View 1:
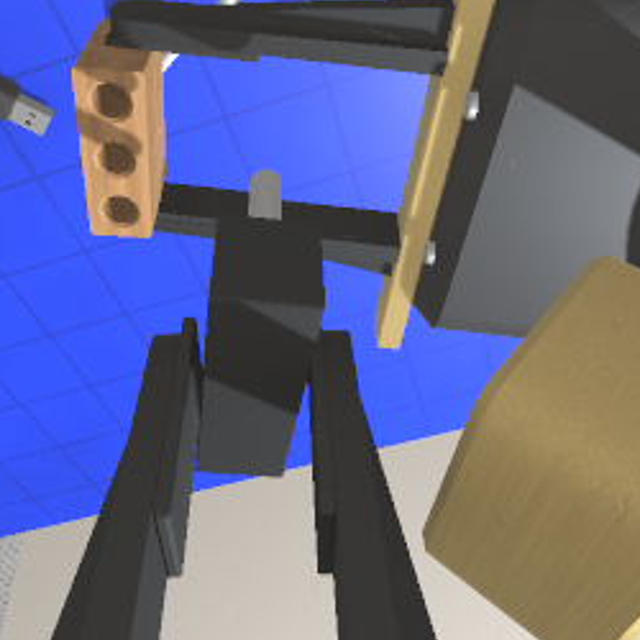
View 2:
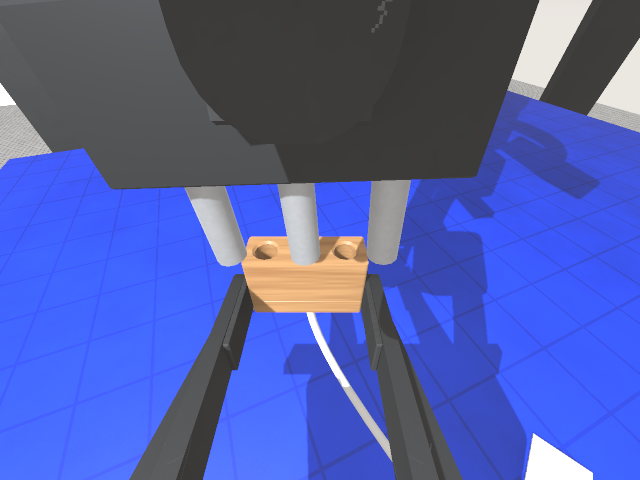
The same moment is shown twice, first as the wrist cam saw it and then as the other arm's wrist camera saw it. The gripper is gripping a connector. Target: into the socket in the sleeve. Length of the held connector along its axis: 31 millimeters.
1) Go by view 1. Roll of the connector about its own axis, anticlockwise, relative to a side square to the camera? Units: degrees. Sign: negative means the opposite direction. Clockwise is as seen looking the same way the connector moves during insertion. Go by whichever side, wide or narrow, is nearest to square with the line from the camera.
-4
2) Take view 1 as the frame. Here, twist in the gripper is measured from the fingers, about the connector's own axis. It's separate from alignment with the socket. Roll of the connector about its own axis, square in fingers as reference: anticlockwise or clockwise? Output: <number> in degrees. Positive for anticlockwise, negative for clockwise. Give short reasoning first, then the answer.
Across its leading end, its midline runs from (244, 240) to (271, 243)
Square in the fingers, that would run from (244, 242) to (271, 241)
So it's rolled about 8° clockwise
=> -8
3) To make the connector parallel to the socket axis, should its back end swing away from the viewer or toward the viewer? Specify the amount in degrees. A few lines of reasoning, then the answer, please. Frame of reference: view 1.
If it were straight, the connector would be seen about 38° from end-on
It's seen about 41° from end-on
Its back end leans 41 - 38 = 3° away from the viewer, so its leading end points toward the viewer
=> 3° toward
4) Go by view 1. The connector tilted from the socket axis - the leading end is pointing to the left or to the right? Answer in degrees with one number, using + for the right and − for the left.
0
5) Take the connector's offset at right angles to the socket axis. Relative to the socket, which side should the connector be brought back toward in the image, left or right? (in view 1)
Left
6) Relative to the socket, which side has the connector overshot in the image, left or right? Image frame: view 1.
Right
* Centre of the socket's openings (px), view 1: (114, 160)
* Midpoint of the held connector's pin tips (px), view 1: (258, 241)
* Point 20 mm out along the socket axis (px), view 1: (92, 222)
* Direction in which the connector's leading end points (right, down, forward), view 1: [0.00, -0.67, 0.74]
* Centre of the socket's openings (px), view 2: (305, 249)
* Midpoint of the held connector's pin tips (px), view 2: (305, 254)
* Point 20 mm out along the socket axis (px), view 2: (302, 192)
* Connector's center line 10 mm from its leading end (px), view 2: (298, 201)
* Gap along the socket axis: 25.2 mm
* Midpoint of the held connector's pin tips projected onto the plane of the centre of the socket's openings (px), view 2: (309, 335)
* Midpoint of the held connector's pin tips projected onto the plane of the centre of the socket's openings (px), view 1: (261, 161)
